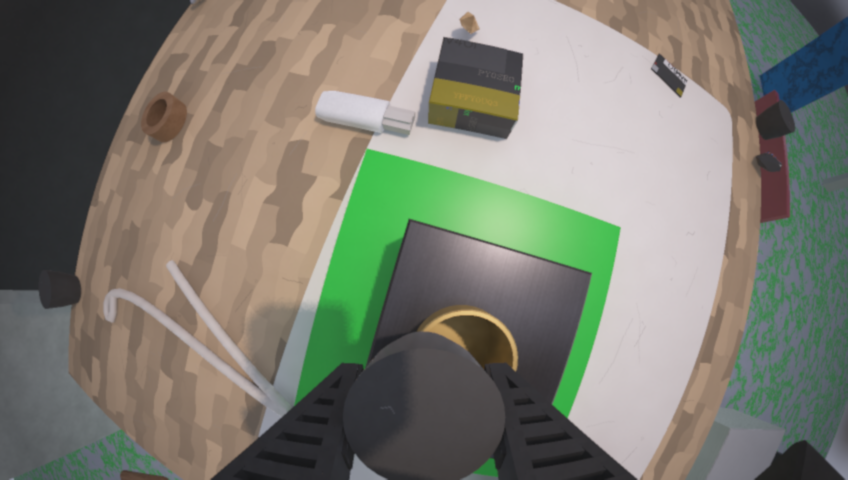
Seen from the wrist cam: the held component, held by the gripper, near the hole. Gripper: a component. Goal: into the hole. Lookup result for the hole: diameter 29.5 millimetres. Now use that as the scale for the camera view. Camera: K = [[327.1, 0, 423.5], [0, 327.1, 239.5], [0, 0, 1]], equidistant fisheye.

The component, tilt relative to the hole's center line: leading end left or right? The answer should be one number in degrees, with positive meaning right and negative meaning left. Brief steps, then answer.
Leading end at (423, 371)
30 mm back along its center line: (424, 413)
If it were straight, that would be at (423, 413)
The difference has a component of 0.4 px right
At about 4.94 px/mm, that's 0.4 / 4.94 = 0.1 mm
Its back end leans asin(0.1 / 30) = 0° that way
=> 0
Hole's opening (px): (465, 363)
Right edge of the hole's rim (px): (512, 351)
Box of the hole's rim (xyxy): [415, 315, 513, 407]
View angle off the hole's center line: 18 deg
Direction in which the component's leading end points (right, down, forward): [0.00, 0.10, 1.00]
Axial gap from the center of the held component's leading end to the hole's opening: 1.5 mm
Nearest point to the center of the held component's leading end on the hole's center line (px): (465, 364)
